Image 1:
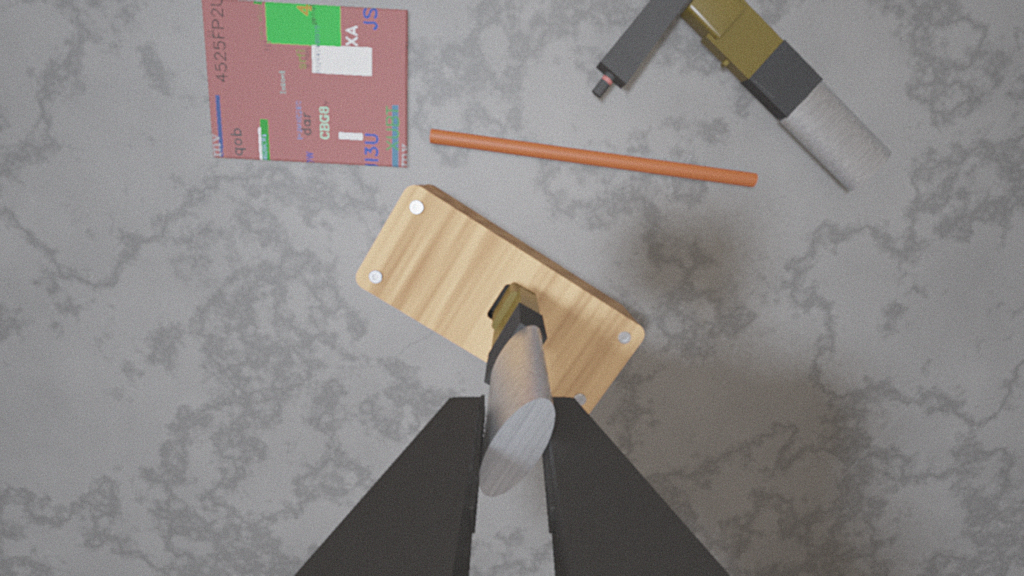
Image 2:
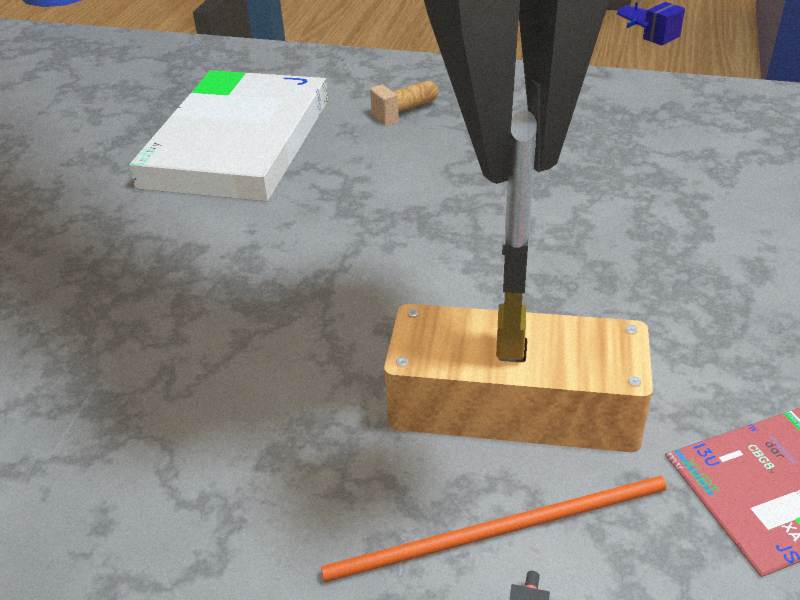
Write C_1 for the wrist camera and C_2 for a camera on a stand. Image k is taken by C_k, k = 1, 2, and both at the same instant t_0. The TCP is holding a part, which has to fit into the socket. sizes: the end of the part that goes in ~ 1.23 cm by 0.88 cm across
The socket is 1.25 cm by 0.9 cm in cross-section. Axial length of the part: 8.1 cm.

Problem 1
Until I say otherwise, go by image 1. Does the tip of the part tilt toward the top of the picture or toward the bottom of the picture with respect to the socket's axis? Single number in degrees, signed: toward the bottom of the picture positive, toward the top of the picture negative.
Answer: 0

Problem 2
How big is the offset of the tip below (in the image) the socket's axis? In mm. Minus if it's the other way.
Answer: -1.4

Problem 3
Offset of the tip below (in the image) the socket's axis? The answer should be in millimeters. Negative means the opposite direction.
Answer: -1.4

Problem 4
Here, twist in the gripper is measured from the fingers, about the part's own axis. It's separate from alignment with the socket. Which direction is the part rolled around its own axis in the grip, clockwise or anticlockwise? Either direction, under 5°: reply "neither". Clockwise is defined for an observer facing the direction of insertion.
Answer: Clockwise

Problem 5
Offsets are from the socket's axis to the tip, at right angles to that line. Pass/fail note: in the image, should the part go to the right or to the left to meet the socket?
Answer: To the left

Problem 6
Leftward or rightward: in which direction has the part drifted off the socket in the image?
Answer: Rightward

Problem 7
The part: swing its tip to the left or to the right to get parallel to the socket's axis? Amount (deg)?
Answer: 0°
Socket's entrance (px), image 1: (508,306)
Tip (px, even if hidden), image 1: (514,304)
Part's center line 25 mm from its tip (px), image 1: (515,329)
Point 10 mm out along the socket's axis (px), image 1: (508,315)
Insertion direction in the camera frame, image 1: [0.00, -0.22, 0.98]
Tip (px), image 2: (510,346)
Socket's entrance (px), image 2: (513,348)
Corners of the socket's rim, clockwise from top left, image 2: (500,334), (527,337), (525,363), (497,360)
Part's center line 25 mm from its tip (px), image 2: (513,287)
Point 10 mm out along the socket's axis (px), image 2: (514,326)
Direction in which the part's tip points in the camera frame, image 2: [0.04, 0.76, 0.64]
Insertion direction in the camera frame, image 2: [0.04, 0.76, 0.64]
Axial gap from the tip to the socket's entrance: 2.9 mm
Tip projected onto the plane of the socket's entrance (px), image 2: (509,353)
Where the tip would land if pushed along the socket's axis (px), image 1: (514,302)
